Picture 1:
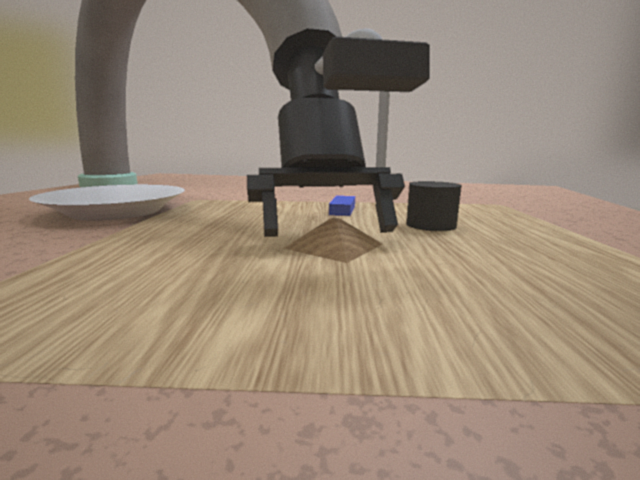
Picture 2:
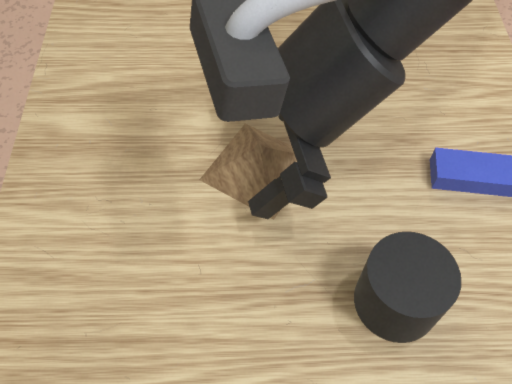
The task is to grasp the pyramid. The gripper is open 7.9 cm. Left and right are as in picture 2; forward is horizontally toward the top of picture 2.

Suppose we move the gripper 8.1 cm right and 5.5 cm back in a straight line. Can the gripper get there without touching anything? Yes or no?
No
